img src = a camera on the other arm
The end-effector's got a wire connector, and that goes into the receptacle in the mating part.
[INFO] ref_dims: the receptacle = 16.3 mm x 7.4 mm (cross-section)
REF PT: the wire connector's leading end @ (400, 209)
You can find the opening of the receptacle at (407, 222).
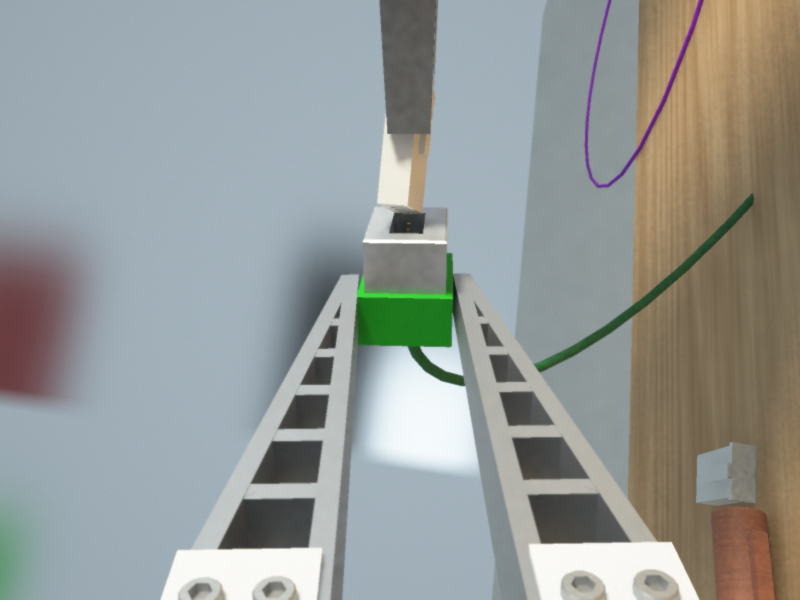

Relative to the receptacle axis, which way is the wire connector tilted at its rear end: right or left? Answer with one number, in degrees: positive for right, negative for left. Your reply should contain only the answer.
6
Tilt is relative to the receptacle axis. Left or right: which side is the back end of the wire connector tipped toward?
Right
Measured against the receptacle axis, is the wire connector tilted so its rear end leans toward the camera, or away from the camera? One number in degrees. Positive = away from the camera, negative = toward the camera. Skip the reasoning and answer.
21
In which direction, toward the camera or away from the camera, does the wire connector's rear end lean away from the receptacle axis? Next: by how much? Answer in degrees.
21° away
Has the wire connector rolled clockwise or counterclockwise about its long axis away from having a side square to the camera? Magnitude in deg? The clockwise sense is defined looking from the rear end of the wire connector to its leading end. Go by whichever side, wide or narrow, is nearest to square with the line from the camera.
14° clockwise
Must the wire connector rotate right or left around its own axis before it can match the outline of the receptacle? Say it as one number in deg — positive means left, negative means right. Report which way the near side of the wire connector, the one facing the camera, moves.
-11
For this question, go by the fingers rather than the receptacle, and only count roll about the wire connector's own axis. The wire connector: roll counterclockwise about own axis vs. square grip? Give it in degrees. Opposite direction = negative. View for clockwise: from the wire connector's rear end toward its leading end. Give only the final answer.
-12
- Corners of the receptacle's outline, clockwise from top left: (394, 212), (425, 212), (423, 233), (388, 233)
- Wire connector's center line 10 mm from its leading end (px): (404, 165)
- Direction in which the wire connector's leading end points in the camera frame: [-0.09, 1.00, 0.02]
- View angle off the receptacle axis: 73°
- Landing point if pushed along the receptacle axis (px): (400, 222)
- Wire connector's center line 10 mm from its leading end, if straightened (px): (400, 165)
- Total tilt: 22°
